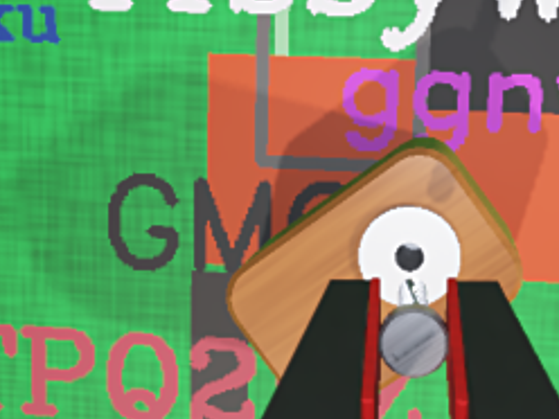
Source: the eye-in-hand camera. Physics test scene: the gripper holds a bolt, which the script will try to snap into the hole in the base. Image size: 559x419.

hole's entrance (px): [409, 257]
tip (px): [412, 290]
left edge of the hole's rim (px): [394, 256]
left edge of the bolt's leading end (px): [398, 290]
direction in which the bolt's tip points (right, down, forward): [0.07, -0.10, 0.99]

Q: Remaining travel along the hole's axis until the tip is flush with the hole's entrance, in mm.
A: Can't tell exactly when looking along the axis: probably 11 to 31 mm. A look from the side would help.
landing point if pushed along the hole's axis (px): [416, 269]
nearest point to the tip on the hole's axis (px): [405, 277]

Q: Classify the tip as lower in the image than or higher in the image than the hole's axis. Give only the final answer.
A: lower

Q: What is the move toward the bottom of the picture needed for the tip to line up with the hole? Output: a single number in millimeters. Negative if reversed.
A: -2.3

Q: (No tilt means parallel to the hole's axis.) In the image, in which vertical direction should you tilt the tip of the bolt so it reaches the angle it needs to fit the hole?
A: Up

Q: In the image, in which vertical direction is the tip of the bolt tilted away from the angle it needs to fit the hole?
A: Down

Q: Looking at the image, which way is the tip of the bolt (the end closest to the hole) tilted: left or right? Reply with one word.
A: left

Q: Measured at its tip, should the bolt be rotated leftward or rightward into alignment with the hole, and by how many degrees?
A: Rightward, 2°
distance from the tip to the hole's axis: 2.7 mm
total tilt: 4 degrees
